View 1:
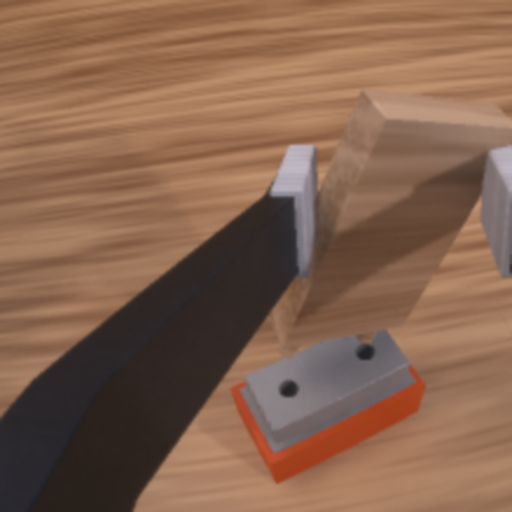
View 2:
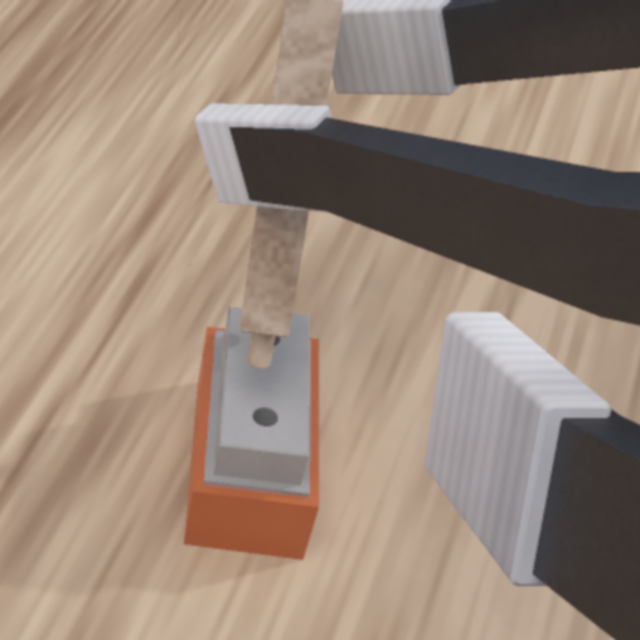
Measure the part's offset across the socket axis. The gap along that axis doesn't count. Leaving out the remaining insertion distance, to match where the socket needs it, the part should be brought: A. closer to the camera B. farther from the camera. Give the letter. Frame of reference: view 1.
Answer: A

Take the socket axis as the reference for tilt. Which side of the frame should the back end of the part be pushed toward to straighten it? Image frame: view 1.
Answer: Left

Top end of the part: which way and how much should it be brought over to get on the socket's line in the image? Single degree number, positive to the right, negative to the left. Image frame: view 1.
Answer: -19°

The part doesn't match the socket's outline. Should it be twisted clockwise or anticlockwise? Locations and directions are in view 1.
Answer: anticlockwise

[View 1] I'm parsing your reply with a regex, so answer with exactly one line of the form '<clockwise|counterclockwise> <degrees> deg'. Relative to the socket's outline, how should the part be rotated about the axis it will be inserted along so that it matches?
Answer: counterclockwise 3 deg

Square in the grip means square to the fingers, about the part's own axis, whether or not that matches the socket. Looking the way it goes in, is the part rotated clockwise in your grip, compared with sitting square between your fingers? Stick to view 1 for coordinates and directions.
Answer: No

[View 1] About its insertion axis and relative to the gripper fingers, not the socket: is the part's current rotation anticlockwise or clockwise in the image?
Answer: anticlockwise

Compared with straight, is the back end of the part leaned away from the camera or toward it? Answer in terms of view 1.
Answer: Away from the camera

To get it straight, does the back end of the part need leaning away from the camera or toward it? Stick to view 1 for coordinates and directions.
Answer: Toward the camera

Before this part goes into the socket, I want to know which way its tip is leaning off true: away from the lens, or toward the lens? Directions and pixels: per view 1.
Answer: Toward the lens
